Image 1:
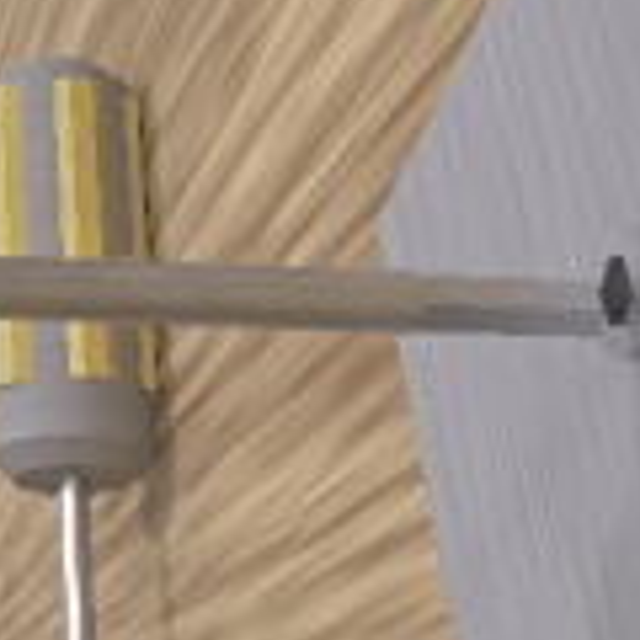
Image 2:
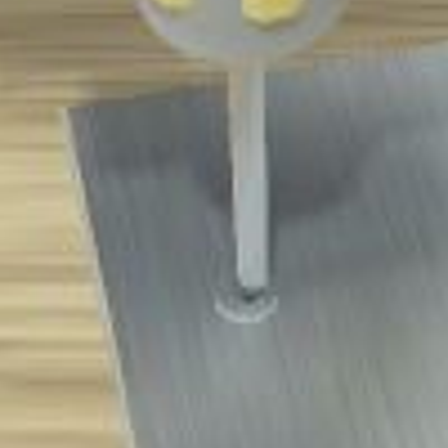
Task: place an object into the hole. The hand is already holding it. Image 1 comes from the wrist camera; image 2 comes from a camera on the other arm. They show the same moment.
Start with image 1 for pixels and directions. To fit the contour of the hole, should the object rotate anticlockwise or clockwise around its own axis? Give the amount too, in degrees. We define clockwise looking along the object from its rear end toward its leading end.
Unclear from this view: probably between 27° clockwise and 8° anticlockwise. A closer look or another angle would help.

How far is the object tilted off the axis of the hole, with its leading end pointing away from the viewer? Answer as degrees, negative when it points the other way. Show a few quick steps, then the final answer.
Leading end at (593,308)
30 mm back along its center line: (58,290)
If it were straight, that would be at (58,290)
The difference has a component of 0.0 px toward the viewer
At about 3.03 px/mm, that's 0.0 / 3.03 = 0.0 mm
Its rear end leans asin(0.0 / 30) = 0° that way
=> 0

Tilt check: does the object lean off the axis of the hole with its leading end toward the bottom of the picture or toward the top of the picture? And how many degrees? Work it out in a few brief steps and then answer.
Leading end at (593,308)
30 mm back along its center line: (58,290)
If it were straight, that would be at (58,290)
The difference has a component of 0.0 px toward the bottom of the picture
At about 17.8 px/mm, that's 0.0 / 17.8 = 0.0 mm
Its rear end leans asin(0.0 / 30) = 0° that way
=> 0°

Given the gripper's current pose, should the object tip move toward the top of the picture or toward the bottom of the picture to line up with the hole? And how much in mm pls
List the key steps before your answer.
Leading end at (593,308), hole at (616,291)
Gap along the axis ≈ 1.1 mm
Pushed straight in, it lands at (613,309)
Its miss has a component of 18.1 px toward the bottom of the picture
Scale that way ≈ 17.93 px/mm
Offset = 18.1 / 17.93 = 1.0 mm
=> up, 1.0 mm
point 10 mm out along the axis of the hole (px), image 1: (437,285)
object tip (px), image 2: (253,278)
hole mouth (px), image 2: (246,289)
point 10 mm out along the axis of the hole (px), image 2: (244,240)
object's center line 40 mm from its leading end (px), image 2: (245,56)
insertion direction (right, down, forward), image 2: [-0.01, 0.54, 0.84]
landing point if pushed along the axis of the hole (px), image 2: (253,283)

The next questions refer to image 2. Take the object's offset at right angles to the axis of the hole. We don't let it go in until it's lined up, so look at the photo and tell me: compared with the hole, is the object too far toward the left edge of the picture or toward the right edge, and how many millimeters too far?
Toward the right edge, 0.8 mm

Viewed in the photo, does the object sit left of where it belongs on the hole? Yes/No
No
